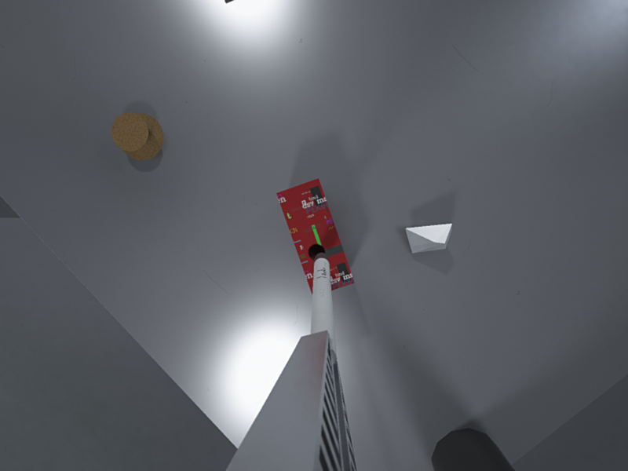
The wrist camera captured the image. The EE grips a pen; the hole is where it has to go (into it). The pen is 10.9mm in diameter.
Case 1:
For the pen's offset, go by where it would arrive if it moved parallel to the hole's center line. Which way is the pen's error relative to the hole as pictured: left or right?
Right
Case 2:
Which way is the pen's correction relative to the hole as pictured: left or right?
Left
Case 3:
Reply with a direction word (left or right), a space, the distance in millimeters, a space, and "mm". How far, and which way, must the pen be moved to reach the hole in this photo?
left 4.3 mm
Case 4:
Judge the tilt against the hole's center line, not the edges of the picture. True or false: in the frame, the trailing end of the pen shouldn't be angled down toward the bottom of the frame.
True
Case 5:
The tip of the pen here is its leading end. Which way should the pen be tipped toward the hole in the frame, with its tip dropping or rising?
dropping
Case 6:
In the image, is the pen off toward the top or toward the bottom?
Bottom
